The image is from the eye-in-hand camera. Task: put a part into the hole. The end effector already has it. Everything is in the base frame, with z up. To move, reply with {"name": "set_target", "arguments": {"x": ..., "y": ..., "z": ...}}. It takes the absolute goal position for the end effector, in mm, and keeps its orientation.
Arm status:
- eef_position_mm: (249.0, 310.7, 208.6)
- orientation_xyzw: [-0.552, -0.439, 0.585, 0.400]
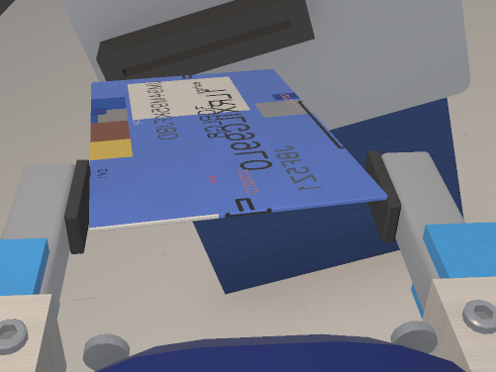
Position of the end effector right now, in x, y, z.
(249.0, 310.7, 208.6)

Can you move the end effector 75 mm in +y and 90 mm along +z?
{"name": "set_target", "arguments": {"x": 249.0, "y": 385.7, "z": 298.6}}
